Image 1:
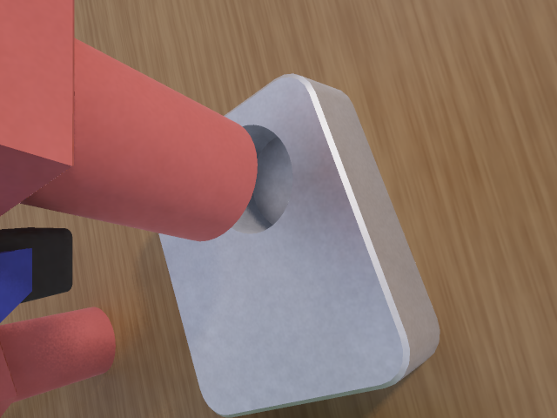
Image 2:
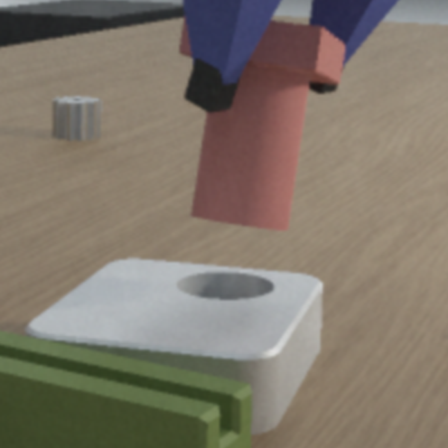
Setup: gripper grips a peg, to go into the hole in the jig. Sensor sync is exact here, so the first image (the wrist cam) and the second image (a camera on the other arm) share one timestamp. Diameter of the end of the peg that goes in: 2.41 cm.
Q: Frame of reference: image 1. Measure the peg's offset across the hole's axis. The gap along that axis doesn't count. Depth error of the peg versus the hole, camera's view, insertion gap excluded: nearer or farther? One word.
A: nearer
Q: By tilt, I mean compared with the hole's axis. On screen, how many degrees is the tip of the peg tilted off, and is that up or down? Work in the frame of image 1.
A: 13°, down
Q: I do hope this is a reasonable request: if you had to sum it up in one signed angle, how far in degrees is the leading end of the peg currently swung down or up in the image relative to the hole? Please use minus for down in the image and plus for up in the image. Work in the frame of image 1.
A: -13°
